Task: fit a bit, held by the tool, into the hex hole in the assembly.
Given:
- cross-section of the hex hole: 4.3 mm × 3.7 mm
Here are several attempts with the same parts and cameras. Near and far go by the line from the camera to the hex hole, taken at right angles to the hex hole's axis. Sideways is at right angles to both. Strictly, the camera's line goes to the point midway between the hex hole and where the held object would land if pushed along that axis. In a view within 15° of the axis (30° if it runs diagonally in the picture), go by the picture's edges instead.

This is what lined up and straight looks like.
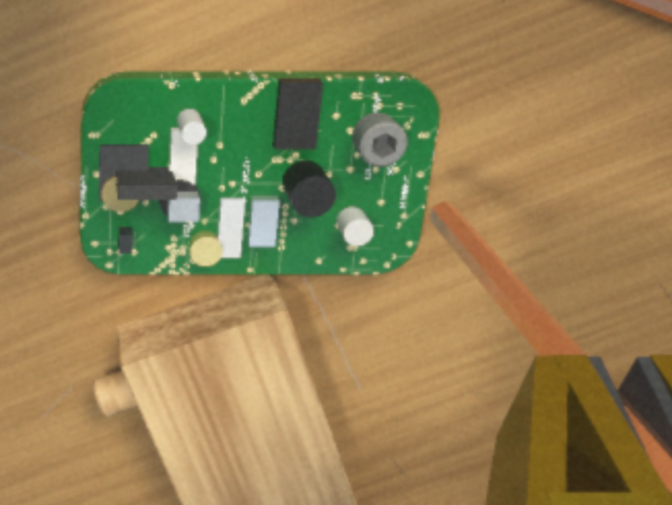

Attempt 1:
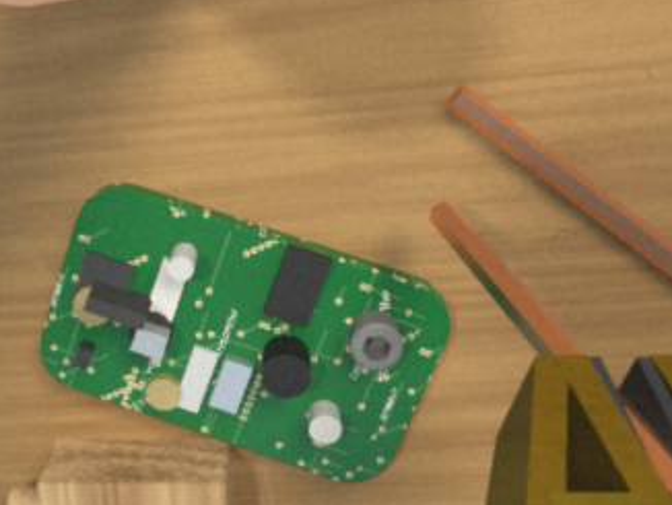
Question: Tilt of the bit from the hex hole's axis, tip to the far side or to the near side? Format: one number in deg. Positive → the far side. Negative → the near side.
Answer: -10
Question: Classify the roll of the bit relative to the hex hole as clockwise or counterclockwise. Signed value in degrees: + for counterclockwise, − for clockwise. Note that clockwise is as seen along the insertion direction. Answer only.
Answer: 15
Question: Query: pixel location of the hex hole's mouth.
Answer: [376, 348]
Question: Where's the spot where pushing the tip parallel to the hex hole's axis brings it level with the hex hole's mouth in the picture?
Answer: [439, 208]

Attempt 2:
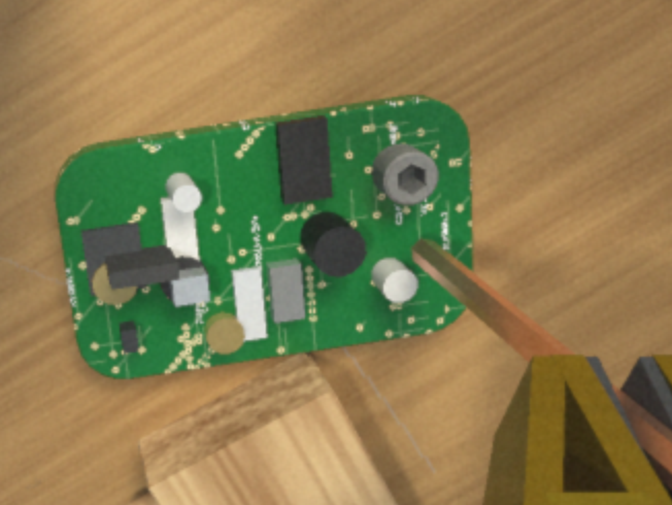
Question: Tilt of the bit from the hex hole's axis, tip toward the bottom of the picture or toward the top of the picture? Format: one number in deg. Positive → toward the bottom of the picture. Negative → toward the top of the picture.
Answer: 0
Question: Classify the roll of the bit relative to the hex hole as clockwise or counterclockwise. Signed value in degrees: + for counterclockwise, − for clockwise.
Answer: 8
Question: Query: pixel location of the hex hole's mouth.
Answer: [411, 179]
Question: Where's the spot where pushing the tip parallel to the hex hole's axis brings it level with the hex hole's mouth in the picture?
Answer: [422, 249]

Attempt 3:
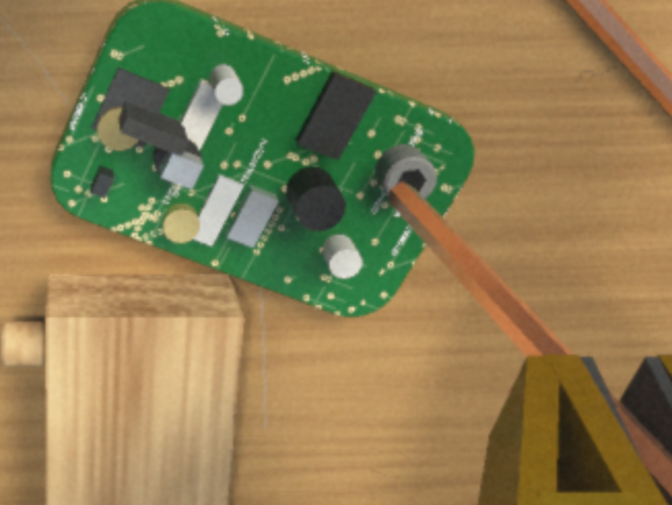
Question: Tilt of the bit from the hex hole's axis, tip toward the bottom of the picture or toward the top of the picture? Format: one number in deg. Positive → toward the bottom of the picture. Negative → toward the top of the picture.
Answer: -3
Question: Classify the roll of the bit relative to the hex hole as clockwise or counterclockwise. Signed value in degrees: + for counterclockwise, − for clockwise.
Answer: 22
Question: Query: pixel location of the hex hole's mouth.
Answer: [411, 182]
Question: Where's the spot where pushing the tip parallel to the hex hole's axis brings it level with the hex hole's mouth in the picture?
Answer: [379, 165]

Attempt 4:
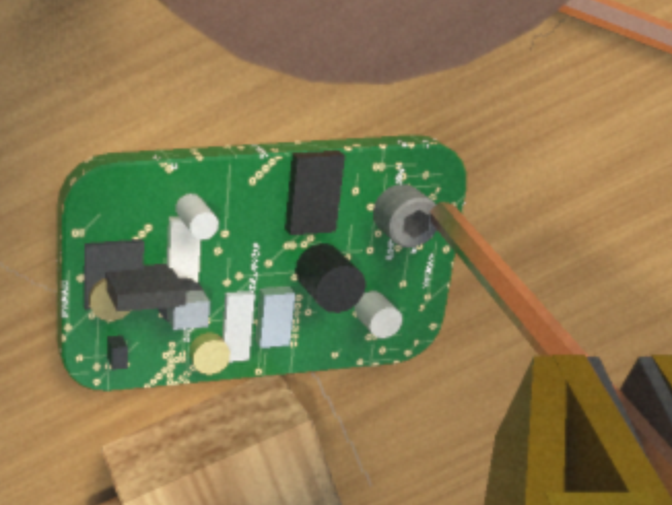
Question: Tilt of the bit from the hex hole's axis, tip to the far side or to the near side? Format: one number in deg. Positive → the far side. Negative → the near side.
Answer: 8
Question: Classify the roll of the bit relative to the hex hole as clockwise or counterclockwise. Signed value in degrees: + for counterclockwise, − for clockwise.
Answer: 16
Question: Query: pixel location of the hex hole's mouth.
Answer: [416, 224]
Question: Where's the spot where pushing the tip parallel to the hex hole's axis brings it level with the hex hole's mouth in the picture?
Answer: [440, 211]
